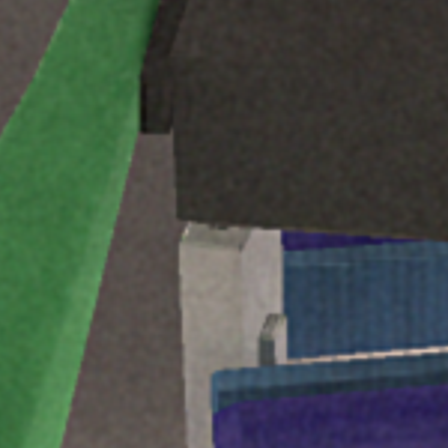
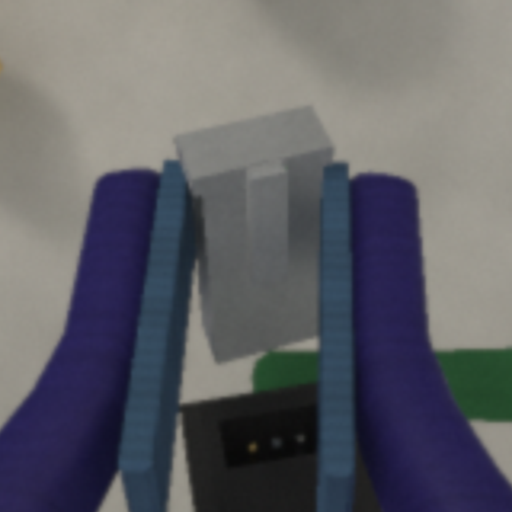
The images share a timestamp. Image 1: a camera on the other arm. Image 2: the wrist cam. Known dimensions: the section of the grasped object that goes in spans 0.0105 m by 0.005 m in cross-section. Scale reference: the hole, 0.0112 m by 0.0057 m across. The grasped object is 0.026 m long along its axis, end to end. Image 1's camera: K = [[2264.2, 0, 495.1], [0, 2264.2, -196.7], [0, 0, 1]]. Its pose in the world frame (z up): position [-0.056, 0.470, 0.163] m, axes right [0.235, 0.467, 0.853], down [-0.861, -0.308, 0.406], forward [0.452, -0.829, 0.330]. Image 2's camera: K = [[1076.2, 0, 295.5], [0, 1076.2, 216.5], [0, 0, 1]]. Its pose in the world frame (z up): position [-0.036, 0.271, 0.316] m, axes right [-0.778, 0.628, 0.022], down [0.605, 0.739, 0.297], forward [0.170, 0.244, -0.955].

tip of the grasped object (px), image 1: (230,203)
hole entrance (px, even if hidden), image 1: (307,119)
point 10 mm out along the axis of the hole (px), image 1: (309,222)
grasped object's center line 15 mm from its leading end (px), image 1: (234,348)
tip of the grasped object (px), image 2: (260,333)
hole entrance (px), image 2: (276,435)
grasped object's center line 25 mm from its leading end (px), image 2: (254,148)
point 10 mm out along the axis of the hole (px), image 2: (275,378)
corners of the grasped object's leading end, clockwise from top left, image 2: (202,328), (301,301), (318,338), (216,367)
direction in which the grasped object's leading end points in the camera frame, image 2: [0.00, 0.69, 0.72]
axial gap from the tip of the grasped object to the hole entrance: 9 mm
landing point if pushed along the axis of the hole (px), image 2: (261,385)
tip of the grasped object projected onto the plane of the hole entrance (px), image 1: (227,111)
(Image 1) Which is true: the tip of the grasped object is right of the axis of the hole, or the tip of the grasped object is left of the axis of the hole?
left
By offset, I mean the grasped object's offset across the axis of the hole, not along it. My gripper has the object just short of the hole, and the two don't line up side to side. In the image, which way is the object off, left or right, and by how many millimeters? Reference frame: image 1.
Left, 6 mm
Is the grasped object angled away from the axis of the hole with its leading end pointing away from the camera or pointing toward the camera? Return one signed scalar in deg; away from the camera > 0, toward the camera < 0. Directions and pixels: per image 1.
0
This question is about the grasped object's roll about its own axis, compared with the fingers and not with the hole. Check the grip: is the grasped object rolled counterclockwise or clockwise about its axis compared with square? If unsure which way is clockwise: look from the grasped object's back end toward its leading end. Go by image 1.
counterclockwise
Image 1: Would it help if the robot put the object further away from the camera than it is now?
No
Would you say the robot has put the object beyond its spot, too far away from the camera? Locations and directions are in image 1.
Yes
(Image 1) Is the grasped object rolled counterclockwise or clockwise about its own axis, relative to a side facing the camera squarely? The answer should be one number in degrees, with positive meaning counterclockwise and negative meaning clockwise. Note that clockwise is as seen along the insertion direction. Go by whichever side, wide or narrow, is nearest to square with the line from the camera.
19
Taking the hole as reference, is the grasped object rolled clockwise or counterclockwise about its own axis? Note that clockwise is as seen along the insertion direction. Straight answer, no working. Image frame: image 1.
counterclockwise
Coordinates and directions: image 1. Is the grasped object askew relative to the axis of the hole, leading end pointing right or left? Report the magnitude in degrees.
0°
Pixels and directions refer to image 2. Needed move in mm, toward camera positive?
6 mm
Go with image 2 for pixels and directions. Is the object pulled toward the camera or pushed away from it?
pushed
